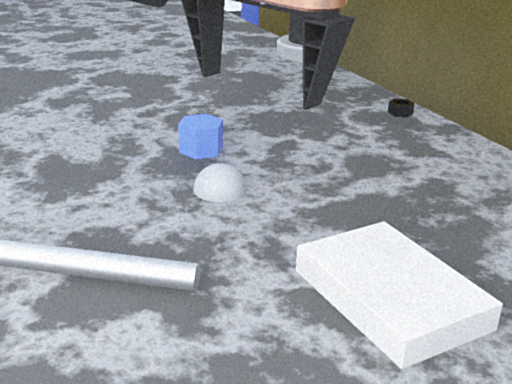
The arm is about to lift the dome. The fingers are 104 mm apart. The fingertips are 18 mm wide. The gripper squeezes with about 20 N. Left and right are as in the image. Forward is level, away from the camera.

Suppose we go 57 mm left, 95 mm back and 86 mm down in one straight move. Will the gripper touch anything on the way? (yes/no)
no
